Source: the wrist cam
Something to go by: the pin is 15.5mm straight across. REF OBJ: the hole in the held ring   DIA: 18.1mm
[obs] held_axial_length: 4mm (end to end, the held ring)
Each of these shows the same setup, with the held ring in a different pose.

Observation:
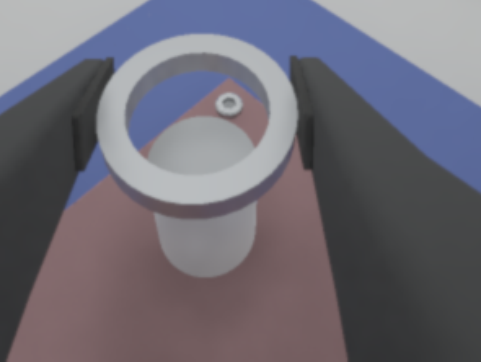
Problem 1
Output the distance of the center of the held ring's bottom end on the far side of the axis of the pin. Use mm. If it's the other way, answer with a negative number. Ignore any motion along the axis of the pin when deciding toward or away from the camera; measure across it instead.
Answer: 0
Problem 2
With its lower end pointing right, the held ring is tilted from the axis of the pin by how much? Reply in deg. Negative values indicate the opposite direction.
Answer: 0
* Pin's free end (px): (202, 163)
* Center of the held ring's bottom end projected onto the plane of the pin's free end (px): (202, 163)

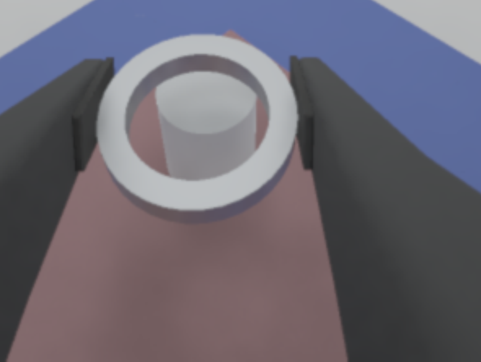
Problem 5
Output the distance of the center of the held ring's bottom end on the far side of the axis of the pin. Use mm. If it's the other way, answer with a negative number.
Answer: -12
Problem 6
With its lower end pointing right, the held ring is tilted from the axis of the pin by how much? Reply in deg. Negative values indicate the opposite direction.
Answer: 1
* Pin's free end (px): (206, 89)
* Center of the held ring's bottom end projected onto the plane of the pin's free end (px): (202, 162)

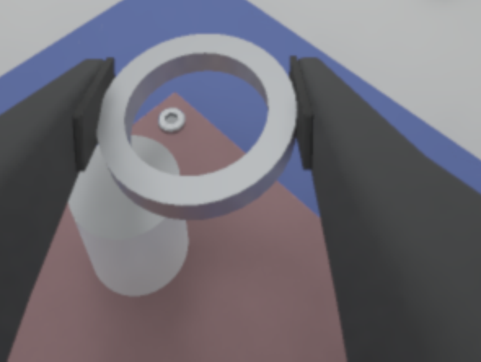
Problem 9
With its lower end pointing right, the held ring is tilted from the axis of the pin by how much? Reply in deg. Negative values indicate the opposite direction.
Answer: 5
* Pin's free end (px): (124, 184)
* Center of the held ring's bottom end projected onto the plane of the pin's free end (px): (204, 172)
